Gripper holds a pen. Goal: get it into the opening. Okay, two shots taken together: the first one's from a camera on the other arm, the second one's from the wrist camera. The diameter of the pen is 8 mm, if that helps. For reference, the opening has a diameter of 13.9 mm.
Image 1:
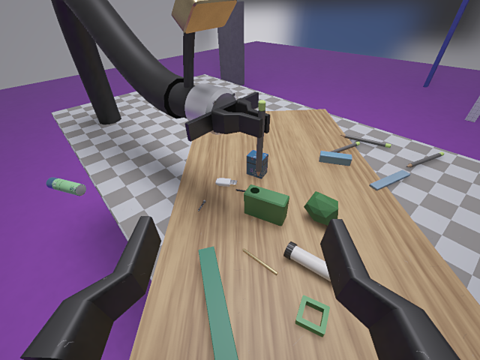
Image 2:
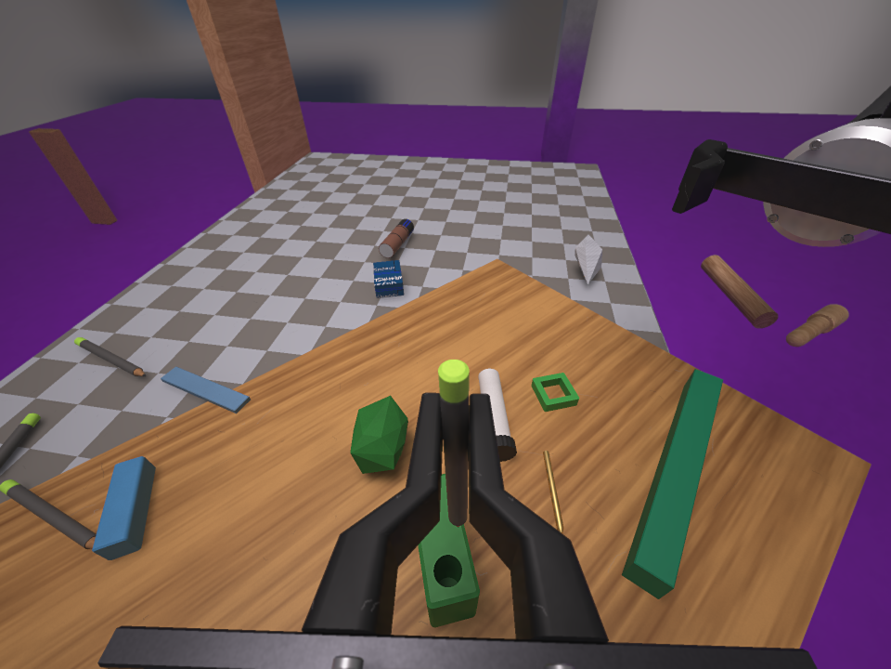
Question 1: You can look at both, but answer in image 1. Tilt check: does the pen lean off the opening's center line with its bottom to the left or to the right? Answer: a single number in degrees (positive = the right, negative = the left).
-0.8
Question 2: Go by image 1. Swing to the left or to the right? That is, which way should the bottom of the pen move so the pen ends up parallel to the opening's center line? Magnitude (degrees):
0.8 degrees right
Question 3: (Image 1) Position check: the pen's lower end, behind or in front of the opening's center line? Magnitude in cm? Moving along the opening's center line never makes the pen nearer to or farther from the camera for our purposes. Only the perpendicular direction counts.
0.86 cm in front
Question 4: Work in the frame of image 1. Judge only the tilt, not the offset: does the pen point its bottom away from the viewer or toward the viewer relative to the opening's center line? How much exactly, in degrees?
1.1 degrees toward
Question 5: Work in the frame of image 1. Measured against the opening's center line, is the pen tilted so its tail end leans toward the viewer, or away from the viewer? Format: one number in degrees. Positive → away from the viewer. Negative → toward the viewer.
1.1
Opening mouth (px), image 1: [254, 190]
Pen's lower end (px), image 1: [258, 176]
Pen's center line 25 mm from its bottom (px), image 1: [259, 161]
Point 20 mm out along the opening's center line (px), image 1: [255, 179]
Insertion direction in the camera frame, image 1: [0.04, 0.78, 0.63]
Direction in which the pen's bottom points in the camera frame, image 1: [0.02, 0.79, 0.62]
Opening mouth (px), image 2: [447, 570]
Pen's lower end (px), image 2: [458, 526]
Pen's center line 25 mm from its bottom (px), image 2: [457, 501]
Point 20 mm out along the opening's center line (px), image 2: [447, 556]
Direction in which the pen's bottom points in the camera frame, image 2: [0.03, 0.74, 0.67]
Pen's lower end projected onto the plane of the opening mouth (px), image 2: [457, 552]
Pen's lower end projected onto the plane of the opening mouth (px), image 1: [257, 194]
